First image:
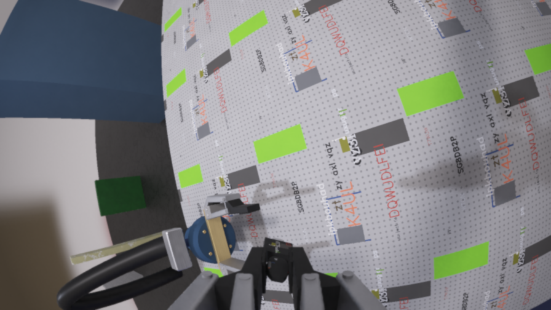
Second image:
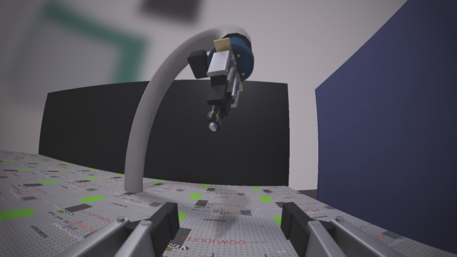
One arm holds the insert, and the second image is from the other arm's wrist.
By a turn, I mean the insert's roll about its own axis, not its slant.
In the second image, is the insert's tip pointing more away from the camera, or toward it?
Toward
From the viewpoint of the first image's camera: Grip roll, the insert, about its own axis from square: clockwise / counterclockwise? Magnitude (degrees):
Clockwise, 15°
